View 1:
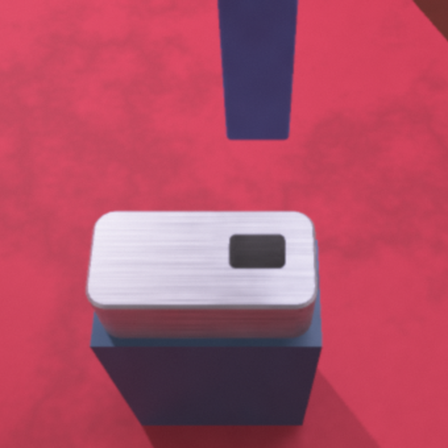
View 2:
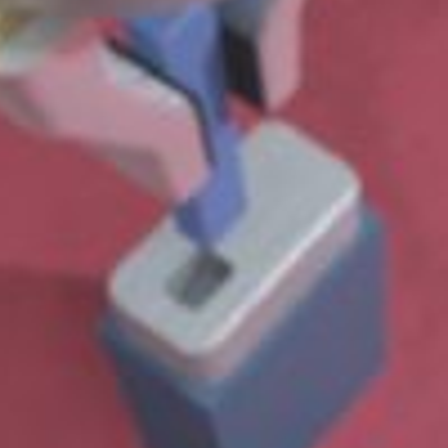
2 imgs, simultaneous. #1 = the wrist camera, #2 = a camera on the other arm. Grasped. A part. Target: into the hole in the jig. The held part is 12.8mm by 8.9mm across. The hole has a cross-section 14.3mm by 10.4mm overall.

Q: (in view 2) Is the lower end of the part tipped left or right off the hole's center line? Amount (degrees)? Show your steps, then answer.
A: Lower end at (213, 220)
50 mm back along its center line: (175, 51)
If it were straight, that would be at (175, 51)
The difference has a component of 0.0 px left
At about 6.27 px/mm, that's 0.0 / 6.27 = 0.0 mm
Its tail end leans asin(0.0 / 50) = 0° that way
Final answer: 0 degrees
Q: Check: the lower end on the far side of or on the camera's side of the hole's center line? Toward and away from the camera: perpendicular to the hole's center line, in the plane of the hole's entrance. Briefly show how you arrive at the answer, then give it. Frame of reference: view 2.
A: View 2: lower end at (213, 220), hole at (198, 278)
View 1: lower end at (257, 125), hole at (257, 251)
Let g be the gap along the axis, d the offset away from view 2's camera, and s the offset to the right in view 2
s ≈ 5.5 mm
In view 2 it looks 10.1 mm out along the axis: 0.52 g + 0.86 d - 0.01 s = 10.1
In view 1 it looks 25.3 mm out along the axis: 0.55 g - 0.66 d + 0.51 s = 25.3
Solving: g = 31.9 mm, d = -7.5 mm
Final answer: Camera's side
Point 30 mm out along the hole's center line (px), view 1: (257, 167)
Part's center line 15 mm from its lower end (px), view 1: (257, 62)
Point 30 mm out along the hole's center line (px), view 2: (178, 200)
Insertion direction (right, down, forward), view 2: [0.00, 0.40, 0.92]
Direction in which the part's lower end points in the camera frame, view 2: [0.00, 0.40, 0.92]
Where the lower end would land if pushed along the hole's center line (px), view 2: (231, 302)
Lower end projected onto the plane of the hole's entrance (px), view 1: (257, 220)
